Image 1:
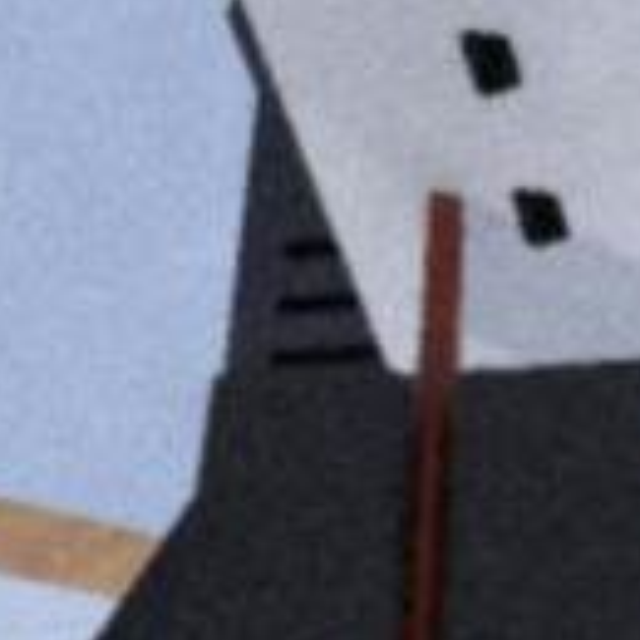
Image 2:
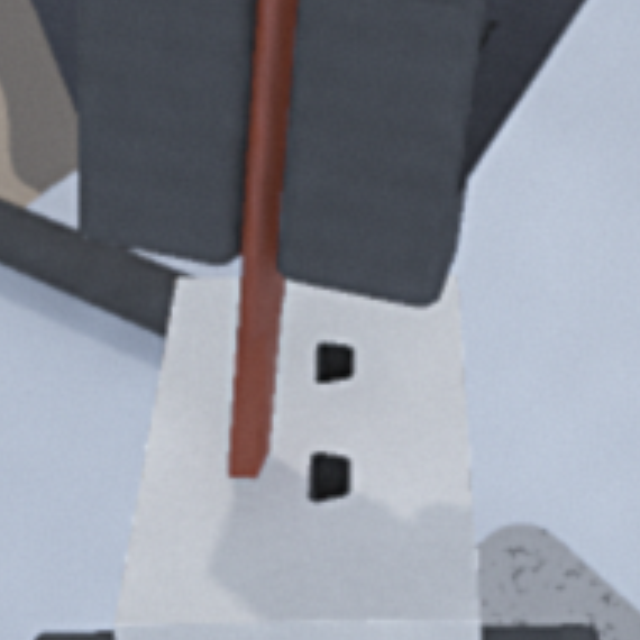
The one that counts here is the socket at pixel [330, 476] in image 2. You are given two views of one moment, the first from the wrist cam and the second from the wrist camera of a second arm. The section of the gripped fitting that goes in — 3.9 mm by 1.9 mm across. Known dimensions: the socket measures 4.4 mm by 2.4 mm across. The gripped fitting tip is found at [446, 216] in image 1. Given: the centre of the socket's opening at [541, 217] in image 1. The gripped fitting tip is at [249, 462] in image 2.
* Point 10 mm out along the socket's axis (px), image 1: [519, 365]
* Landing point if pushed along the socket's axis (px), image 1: [447, 211]
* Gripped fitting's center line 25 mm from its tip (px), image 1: [426, 603]
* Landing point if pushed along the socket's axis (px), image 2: [250, 466]
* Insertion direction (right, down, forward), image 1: [0.09, -0.63, 0.77]
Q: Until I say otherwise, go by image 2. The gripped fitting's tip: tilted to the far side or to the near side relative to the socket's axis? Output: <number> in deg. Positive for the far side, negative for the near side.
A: -3
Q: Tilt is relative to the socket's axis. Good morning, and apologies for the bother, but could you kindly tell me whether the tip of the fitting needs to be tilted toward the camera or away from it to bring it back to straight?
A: Away
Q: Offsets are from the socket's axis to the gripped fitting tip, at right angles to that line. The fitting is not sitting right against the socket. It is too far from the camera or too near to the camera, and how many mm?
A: Too far from the camera, by 1 mm.
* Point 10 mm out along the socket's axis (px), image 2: [324, 345]
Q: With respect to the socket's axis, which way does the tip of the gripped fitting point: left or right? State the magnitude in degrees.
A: Left, 7 deg
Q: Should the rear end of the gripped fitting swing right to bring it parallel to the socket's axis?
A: No
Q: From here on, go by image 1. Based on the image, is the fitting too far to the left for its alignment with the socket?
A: Yes
